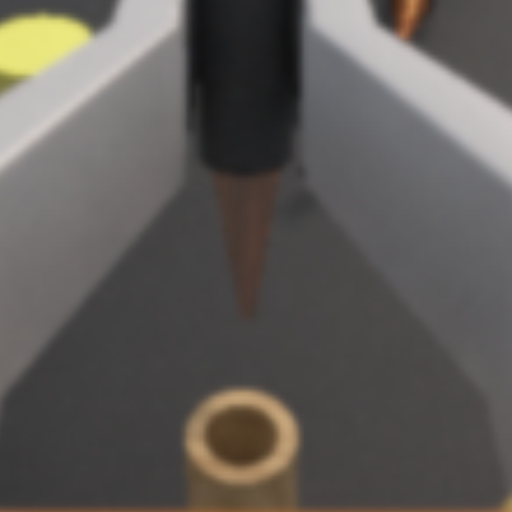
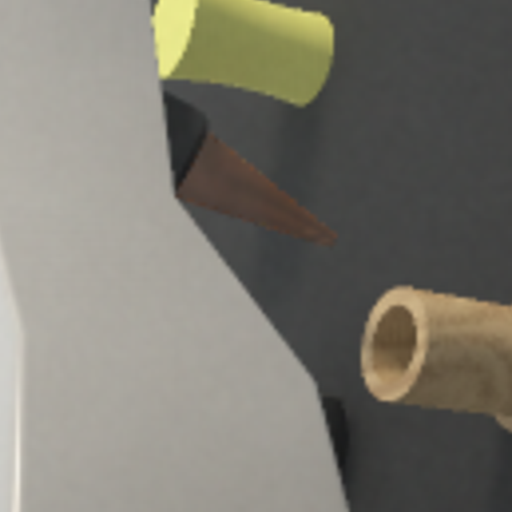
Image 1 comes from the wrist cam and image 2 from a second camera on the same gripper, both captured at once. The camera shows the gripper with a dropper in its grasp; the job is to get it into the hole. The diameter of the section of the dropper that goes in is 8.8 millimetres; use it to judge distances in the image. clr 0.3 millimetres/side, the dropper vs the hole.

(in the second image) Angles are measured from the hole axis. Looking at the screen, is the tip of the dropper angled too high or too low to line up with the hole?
Too low
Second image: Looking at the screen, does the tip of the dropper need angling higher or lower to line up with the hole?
Higher
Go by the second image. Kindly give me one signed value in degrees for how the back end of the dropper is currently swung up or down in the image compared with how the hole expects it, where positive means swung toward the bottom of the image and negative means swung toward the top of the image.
-17°
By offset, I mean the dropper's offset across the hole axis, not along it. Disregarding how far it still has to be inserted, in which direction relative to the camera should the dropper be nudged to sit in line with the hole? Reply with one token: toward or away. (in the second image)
toward
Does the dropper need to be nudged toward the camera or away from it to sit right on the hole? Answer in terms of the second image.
Toward it
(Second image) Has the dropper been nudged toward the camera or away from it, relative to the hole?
Away from it
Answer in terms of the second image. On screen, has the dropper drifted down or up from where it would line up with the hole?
Up
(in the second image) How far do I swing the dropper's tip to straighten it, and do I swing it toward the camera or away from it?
13°, away from the camera
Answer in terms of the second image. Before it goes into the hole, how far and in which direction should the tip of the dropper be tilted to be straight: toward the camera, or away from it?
13° away from the camera
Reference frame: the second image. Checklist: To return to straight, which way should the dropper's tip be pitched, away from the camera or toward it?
The tip should be pitched 13° away from the camera.
